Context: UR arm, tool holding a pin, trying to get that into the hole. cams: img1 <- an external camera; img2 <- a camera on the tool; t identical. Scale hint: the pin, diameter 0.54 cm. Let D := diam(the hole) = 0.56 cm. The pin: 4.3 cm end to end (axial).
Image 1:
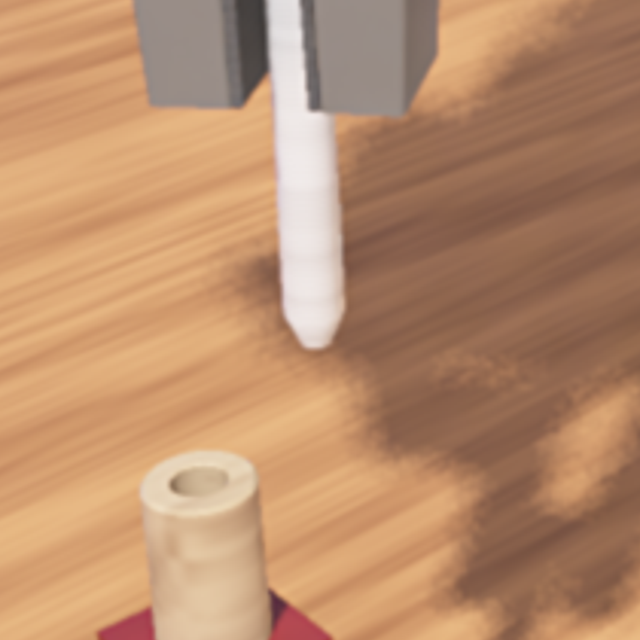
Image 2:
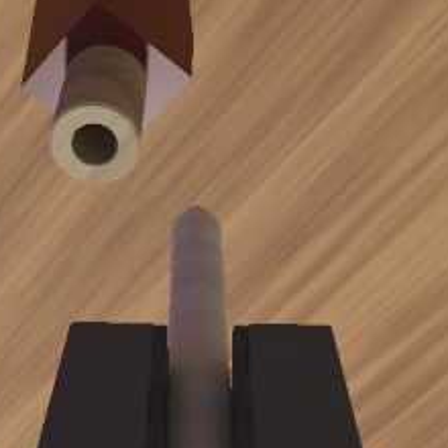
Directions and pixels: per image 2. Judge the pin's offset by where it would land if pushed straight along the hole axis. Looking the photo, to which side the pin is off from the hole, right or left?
Right
